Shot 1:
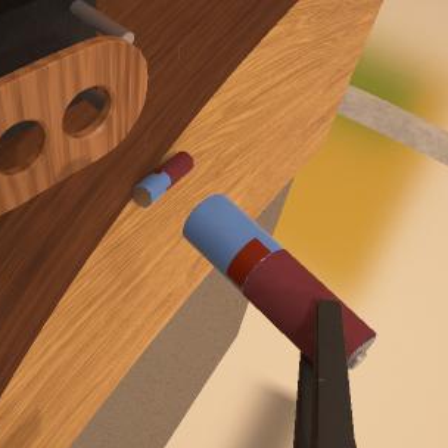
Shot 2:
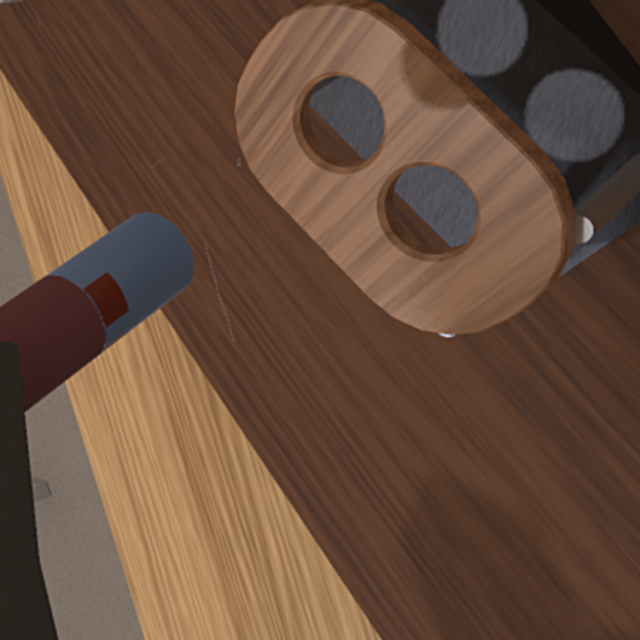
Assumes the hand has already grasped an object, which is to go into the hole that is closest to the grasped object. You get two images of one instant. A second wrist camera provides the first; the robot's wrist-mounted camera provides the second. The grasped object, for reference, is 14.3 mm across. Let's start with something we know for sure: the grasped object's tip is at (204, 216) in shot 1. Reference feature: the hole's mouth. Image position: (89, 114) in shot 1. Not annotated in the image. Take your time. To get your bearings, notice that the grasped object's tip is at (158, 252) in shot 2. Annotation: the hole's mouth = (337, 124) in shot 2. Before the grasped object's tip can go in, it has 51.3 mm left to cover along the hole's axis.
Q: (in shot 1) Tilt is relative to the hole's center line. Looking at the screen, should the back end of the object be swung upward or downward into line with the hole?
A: upward
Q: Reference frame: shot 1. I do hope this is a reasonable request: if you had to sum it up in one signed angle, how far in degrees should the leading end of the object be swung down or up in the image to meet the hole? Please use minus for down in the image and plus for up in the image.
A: -2°
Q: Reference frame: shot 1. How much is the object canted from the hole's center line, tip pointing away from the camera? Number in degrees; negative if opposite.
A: 1
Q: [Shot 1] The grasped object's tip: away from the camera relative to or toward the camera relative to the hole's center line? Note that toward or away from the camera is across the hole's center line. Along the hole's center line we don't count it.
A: toward
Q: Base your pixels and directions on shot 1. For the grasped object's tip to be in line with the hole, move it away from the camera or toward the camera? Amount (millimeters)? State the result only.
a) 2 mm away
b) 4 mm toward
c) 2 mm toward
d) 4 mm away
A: a
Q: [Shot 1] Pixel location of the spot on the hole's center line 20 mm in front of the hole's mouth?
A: (130, 149)
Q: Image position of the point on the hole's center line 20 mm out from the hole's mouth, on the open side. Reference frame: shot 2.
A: (272, 166)
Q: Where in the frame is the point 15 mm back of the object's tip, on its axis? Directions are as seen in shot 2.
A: (96, 297)
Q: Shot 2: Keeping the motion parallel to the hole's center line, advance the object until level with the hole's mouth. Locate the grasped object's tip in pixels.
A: (340, 133)
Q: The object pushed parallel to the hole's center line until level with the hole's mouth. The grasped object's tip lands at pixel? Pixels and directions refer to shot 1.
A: (84, 114)
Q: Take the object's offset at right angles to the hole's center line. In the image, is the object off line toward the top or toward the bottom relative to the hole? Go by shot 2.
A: Toward the bottom
